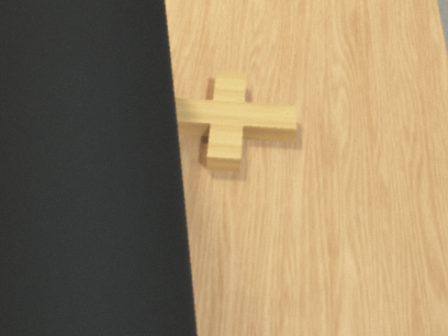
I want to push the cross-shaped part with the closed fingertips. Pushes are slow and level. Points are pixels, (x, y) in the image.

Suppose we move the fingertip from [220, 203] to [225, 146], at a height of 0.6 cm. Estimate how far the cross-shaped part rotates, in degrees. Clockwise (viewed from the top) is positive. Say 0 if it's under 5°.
0
